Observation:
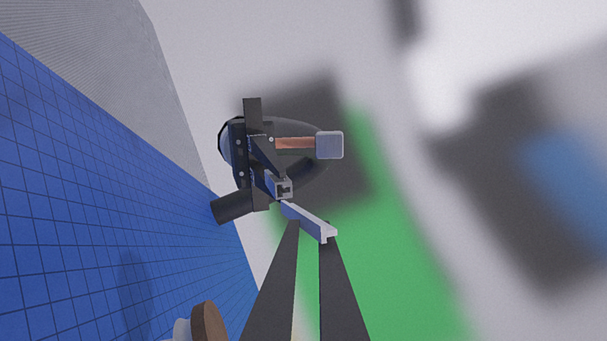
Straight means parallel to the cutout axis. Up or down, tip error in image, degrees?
Down 9°
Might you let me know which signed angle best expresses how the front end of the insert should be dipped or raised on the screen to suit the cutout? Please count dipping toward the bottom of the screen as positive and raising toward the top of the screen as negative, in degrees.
-9°
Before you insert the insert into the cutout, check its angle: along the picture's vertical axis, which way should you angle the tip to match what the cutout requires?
Up
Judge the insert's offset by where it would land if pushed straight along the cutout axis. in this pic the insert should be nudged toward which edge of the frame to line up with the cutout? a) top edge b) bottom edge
a
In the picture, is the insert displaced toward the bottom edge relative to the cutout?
Yes
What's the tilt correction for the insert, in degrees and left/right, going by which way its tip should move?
4° right
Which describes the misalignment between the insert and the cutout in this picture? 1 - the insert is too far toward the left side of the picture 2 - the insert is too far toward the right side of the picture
1
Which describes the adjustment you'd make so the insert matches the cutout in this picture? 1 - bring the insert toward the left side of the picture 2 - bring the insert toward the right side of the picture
2
